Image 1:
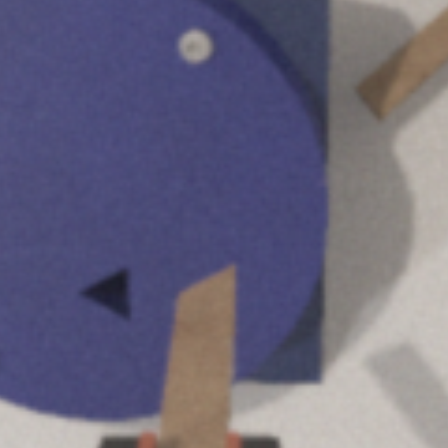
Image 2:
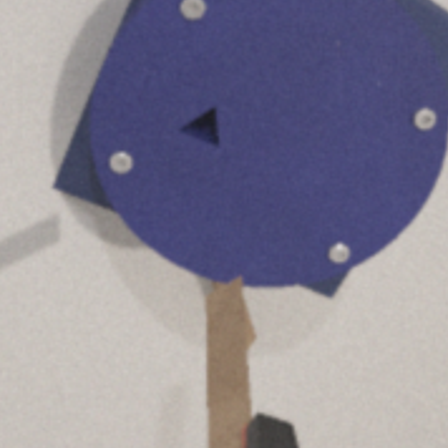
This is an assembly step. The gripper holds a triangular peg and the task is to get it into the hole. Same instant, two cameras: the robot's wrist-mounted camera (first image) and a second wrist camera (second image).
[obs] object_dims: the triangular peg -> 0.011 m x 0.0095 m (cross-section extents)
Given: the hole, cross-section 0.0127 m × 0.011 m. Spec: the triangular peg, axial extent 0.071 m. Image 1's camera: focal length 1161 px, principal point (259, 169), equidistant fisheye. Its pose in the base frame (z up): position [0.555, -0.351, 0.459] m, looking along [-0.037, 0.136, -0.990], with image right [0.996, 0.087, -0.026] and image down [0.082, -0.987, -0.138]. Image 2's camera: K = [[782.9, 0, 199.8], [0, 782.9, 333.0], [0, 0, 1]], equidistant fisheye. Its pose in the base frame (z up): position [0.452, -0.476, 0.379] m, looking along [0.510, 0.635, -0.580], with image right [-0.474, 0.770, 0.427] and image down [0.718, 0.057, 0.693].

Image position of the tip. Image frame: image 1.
(216, 294)
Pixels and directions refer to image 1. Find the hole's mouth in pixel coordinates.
(111, 293)
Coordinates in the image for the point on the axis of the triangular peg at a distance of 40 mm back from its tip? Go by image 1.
(206, 415)
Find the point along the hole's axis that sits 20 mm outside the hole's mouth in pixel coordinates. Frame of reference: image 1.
(96, 340)
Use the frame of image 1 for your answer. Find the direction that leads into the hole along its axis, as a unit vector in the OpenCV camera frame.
[0.03, -0.35, 0.93]
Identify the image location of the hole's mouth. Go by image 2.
(204, 128)
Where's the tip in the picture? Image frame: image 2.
(230, 294)
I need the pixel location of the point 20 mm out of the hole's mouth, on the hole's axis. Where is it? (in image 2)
(203, 158)
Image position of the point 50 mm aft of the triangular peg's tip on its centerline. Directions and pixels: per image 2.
(238, 441)
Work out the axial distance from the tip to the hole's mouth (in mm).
36.4 mm
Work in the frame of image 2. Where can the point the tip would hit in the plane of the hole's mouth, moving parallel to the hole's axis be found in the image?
(227, 223)
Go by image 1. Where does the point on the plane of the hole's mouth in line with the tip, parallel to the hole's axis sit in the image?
(227, 211)
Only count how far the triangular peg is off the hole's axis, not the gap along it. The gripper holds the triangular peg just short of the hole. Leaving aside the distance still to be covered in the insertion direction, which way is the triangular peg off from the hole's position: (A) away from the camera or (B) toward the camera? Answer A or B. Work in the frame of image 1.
B
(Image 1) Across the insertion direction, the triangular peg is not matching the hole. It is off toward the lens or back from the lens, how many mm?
Toward the lens, 24.2 mm.
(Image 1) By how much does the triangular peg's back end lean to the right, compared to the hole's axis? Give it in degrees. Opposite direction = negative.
1
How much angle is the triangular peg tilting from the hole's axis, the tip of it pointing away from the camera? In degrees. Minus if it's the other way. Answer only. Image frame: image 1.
2
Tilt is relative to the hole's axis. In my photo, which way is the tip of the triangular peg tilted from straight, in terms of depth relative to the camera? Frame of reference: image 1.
Away from the camera
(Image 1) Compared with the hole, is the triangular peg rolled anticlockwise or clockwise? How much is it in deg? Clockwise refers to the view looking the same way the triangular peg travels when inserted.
0 deg
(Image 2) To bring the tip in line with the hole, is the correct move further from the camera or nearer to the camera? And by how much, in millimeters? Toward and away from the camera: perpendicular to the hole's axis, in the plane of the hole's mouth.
nearer, 30.1 mm
